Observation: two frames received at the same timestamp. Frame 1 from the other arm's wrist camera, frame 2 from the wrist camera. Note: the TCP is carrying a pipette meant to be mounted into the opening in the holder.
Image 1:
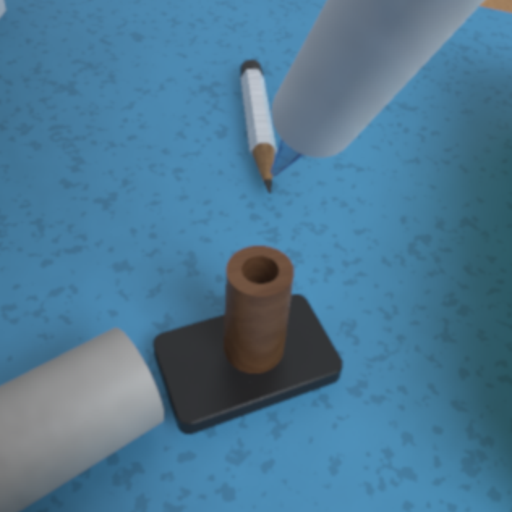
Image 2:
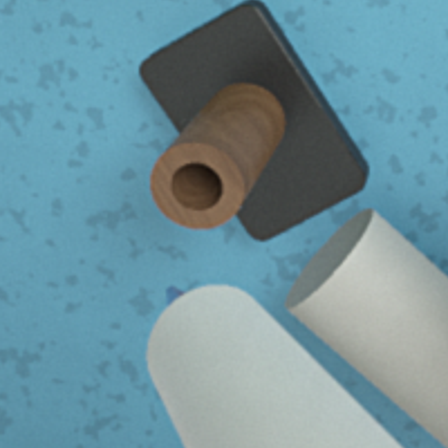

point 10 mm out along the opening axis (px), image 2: (177, 212)
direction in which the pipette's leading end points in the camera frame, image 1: [-0.27, 0.31, 0.91]

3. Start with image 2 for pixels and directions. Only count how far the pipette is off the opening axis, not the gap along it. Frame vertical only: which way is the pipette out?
Toward the top

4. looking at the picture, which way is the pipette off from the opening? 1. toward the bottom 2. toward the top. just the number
2
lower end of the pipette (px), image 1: (274, 172)
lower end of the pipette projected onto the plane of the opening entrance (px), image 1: (262, 297)
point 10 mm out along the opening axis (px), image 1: (262, 240)
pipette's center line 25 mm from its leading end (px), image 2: (208, 343)

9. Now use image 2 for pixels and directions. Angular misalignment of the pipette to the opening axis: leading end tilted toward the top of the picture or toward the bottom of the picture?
down
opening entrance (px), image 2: (196, 186)
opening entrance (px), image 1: (260, 269)

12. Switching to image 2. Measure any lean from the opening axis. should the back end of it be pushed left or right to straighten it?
left

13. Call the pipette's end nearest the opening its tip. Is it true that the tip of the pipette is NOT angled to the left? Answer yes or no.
no
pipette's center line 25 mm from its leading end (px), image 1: (313, 118)
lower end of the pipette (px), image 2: (171, 291)
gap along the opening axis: 37.2 mm
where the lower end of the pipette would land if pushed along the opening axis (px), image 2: (244, 177)
